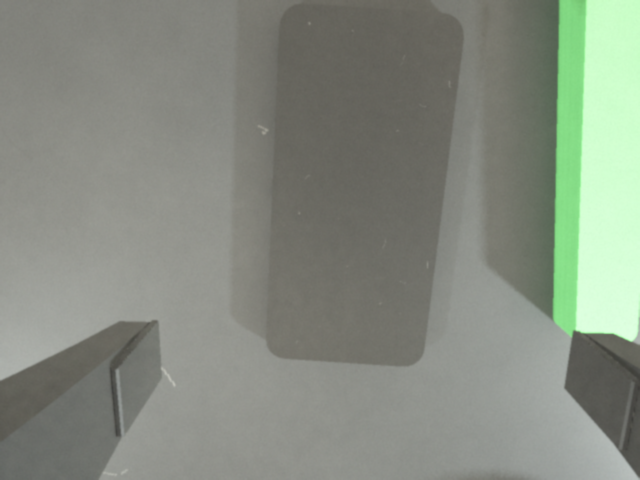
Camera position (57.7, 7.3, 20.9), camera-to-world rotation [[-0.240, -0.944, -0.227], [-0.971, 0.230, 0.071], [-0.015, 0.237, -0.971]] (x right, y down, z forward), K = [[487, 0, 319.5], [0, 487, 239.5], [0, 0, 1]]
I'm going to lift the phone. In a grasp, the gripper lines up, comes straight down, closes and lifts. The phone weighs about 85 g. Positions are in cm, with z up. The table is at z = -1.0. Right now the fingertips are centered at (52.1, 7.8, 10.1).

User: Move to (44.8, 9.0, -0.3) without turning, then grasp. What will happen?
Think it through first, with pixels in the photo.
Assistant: Open fingertips: (255, 391) and (458, 396)
Their height above the table: 0.7 cm
Way in: clear.
Between the pads: nothing. They close 0.9 cm to the side of it.
Answer: The fingers miss it, and close on air.

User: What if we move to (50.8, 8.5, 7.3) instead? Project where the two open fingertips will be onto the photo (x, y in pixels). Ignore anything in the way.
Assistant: (182, 350) and (506, 358)
